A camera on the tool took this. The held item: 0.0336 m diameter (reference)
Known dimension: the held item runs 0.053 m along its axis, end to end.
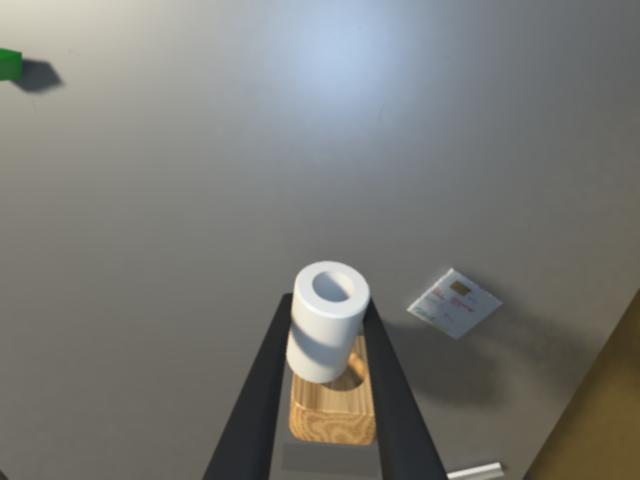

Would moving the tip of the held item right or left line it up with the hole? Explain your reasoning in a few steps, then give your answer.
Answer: Leading end at (317, 353), hole at (338, 366)
Gap along the axis ≈ 19.6 mm
Pushed straight in, it lands at (314, 377)
Its miss has a component of 22.0 px left
Scale that way ≈ 1.73 px/mm
Offset = 22.0 / 1.73 = 12.7 mm
Answer: right

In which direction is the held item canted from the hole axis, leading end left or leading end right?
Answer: left

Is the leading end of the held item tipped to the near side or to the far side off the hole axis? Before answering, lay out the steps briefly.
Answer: If it were straight, the held item would be seen about 42° from end-on
It's seen about 33° from end-on
Its back end leans 42 - 33 = 9° to the near side, so its leading end points to the far side
Answer: far side

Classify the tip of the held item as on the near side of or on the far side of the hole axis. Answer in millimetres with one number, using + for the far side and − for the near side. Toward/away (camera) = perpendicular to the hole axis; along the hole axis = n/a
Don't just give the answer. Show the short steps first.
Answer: Leading end at (317, 353), hole at (338, 366)
Gap along the axis ≈ 19.6 mm
Pushed straight in, it lands at (314, 377)
Its miss has a component of 15.0 px to the near side
Scale that way ≈ 1.43 px/mm
Offset = 15.0 / 1.43 = 10.5 mm
Answer: -10.5
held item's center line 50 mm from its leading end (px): (332, 290)
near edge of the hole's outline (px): (335, 391)
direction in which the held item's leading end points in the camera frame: [-0.13, 0.77, 0.62]
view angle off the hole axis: 40 deg
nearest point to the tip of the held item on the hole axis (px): (342, 342)
